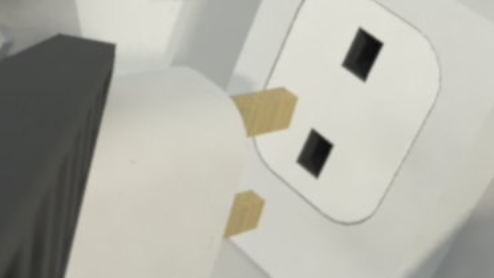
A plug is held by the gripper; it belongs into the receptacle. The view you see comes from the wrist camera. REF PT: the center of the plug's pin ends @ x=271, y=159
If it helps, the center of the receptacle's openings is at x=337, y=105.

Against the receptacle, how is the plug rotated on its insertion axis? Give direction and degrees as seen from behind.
Anticlockwise 5°
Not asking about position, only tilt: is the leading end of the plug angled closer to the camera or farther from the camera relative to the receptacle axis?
closer
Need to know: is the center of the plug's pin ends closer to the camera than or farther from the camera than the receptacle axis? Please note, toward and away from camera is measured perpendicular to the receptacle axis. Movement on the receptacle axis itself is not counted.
farther
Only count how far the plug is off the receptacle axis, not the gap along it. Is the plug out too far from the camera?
Yes
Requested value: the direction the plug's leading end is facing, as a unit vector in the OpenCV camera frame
[0.71, -0.17, 0.68]
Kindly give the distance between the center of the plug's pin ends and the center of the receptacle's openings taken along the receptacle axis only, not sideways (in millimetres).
10.8 mm
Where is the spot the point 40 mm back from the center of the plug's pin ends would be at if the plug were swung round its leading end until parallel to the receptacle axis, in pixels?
x=103, y=204
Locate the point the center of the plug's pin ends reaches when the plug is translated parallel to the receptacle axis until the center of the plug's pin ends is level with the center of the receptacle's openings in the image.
x=306, y=149
